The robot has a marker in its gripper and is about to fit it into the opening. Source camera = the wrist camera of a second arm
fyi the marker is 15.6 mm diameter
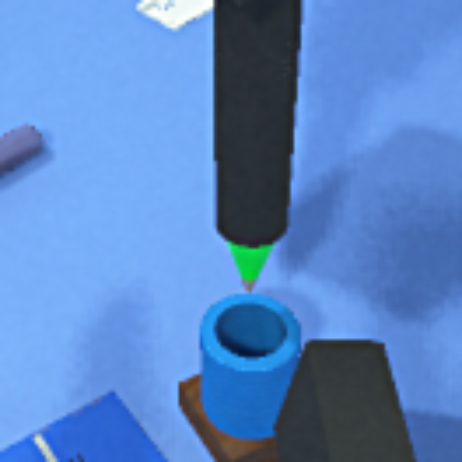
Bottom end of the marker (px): [249, 289]
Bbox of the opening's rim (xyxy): [214, 303, 286, 358]
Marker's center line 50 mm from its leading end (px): [254, 119]
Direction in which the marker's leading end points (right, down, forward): [0.13, 0.75, 0.65]
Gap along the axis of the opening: 9.2 mm
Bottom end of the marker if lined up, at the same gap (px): [250, 304]
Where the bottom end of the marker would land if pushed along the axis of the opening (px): [248, 315]

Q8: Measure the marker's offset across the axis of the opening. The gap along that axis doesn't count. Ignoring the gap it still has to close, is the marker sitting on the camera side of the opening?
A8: No

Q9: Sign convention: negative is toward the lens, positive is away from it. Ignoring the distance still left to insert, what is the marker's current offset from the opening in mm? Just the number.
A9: 4.4

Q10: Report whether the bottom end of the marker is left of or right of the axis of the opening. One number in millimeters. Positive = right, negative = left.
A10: -0.5
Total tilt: 0 degrees
